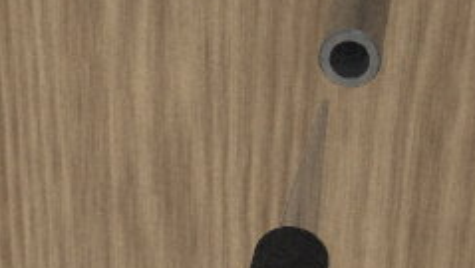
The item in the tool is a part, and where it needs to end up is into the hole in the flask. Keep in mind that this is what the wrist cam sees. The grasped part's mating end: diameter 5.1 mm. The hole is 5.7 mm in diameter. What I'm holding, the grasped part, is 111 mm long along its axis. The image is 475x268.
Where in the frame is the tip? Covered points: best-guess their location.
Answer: [325, 102]
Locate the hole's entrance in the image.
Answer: [349, 59]
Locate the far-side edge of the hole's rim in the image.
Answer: [345, 78]
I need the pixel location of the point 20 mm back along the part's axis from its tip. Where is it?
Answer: [310, 170]
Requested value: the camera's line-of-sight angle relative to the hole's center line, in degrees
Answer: 24
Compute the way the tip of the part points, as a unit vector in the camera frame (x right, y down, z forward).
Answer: [0.06, -0.52, 0.85]
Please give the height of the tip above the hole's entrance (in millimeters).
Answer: 7.5
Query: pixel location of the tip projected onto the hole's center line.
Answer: [345, 82]
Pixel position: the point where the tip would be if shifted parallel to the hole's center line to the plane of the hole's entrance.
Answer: [329, 79]
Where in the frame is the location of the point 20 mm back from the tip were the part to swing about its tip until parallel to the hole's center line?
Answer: [310, 170]
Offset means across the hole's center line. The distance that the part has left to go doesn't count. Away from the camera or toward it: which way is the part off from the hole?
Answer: away
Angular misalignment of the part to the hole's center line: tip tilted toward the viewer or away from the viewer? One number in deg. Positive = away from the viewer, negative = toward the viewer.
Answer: 0
